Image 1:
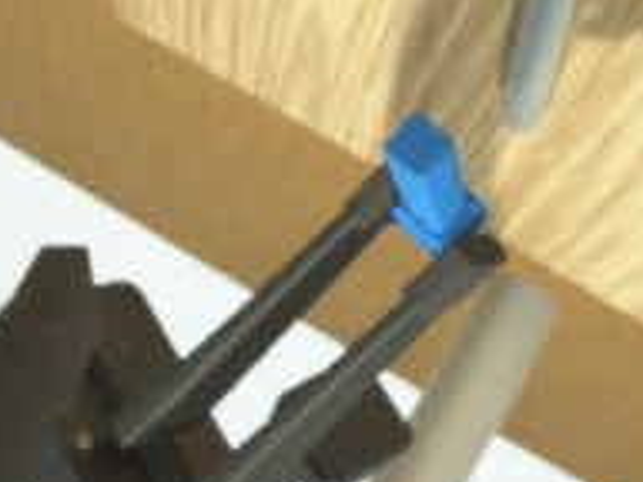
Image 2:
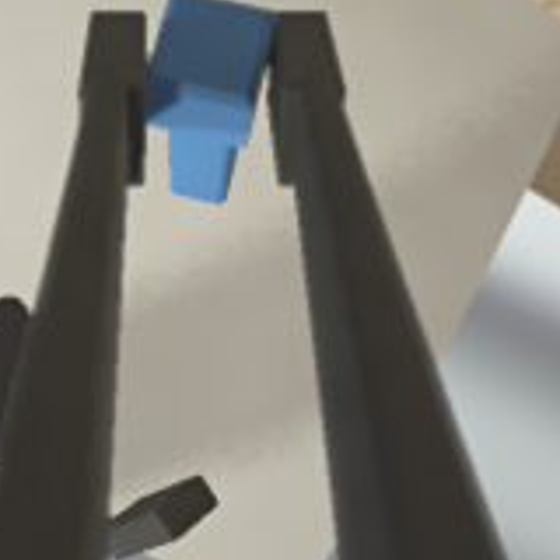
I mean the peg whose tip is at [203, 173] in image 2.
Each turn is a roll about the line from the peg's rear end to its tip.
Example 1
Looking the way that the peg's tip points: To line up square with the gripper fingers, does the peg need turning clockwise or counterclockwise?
Counterclockwise
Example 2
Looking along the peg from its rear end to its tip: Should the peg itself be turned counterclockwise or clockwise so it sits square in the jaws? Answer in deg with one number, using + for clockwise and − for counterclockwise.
-14
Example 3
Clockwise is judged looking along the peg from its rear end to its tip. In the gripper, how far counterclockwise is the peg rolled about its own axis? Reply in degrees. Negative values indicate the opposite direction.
-14
